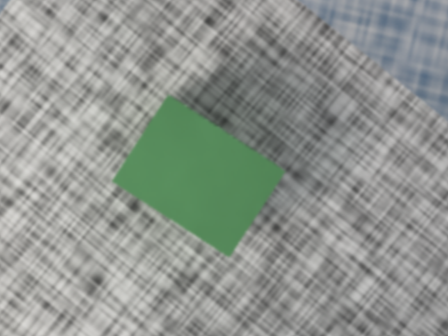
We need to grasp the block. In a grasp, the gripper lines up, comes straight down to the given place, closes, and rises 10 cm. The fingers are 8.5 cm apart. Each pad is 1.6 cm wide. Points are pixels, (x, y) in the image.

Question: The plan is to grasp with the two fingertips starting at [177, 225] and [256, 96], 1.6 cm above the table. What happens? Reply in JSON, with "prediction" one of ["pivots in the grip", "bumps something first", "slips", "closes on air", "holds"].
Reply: {"prediction": "holds"}
